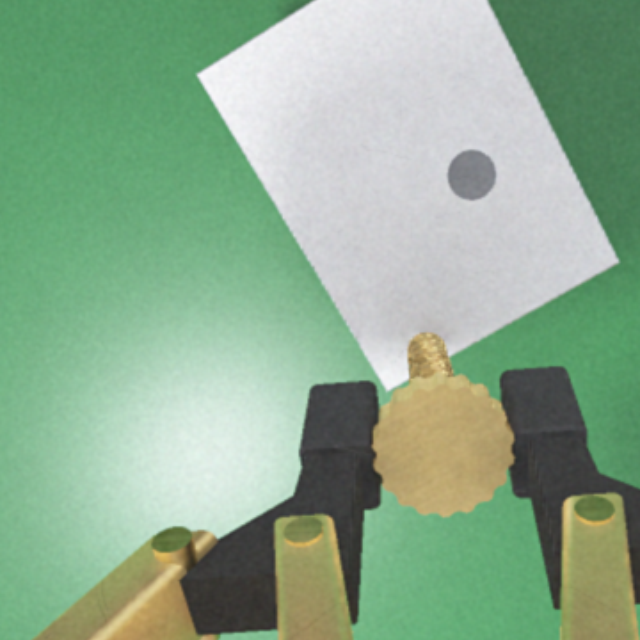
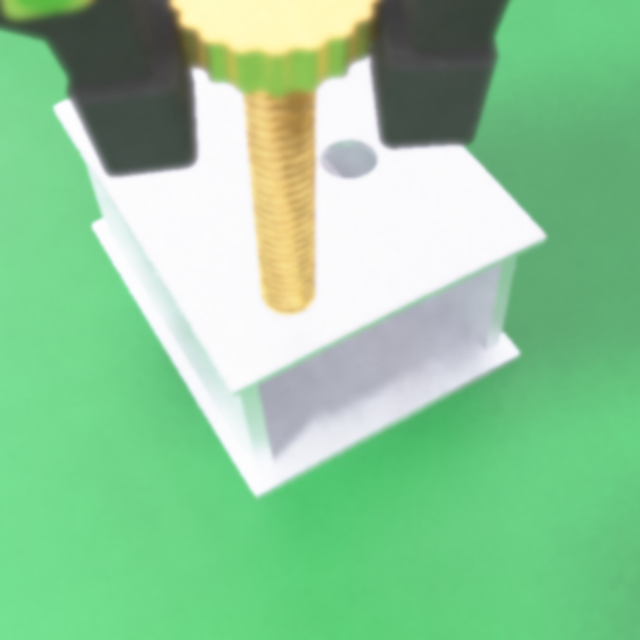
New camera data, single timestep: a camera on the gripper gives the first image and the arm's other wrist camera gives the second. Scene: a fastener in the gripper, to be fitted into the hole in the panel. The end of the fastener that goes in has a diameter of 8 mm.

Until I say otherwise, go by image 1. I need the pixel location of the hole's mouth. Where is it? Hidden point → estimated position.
[471, 175]

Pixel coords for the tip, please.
[426, 350]

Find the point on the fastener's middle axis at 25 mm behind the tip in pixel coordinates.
[433, 390]

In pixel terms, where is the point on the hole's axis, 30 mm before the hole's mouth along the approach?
[482, 173]

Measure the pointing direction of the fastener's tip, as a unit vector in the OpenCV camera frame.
[-0.05, -0.32, 0.95]

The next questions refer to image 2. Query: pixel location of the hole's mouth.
[349, 158]

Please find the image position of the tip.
[288, 293]

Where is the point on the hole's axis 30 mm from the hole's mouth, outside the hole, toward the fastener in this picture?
[346, 10]

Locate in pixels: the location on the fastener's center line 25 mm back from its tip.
[282, 173]

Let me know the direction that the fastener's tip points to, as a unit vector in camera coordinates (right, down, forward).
[-0.05, 0.38, 0.93]

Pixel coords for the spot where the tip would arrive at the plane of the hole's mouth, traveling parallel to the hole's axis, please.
[292, 326]

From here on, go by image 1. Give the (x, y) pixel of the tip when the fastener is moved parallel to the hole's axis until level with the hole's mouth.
[426, 343]

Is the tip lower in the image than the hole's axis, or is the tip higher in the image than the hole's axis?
Lower

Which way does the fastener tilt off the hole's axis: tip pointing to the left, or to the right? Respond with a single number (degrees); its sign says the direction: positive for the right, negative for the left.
-2

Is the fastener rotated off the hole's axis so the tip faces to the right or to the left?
Left

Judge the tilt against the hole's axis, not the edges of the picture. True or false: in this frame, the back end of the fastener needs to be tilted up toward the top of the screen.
True
